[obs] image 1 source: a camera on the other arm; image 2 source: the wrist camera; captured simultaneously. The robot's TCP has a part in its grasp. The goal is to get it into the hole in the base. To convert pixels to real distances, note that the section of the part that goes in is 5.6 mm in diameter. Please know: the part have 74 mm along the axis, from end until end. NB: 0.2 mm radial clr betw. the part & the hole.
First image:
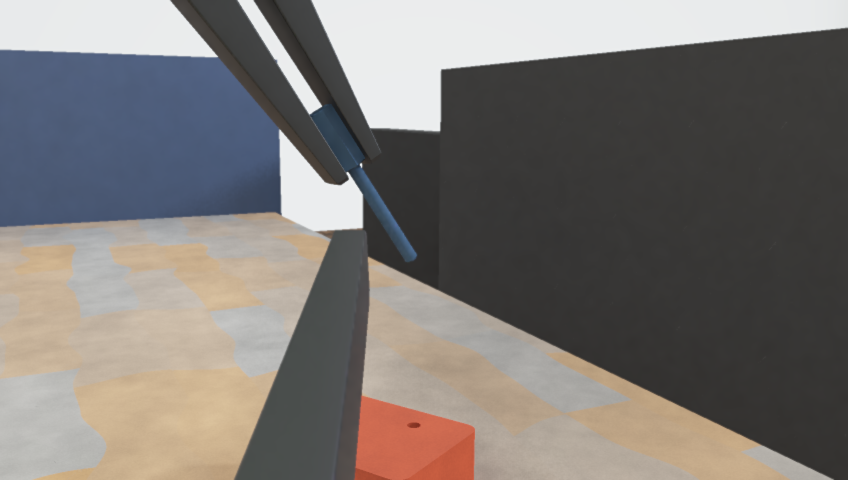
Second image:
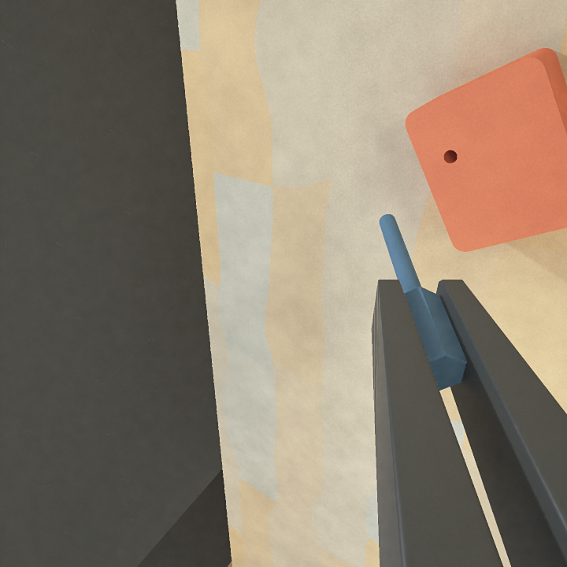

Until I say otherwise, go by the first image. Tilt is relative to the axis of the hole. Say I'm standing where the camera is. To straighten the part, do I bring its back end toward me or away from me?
Away

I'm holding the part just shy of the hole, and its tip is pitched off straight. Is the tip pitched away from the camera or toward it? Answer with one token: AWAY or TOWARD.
AWAY

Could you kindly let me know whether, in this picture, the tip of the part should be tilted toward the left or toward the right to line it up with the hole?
The tip should be tilted toward the left.

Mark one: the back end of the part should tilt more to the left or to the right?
right

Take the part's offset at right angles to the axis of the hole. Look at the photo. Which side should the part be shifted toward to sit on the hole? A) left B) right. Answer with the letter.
B

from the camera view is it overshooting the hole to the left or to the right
to the left

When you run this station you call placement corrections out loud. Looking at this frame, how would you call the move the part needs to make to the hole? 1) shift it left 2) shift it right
2

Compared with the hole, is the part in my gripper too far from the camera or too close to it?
It's too far from the camera.

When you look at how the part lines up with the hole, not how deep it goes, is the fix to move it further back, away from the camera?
No
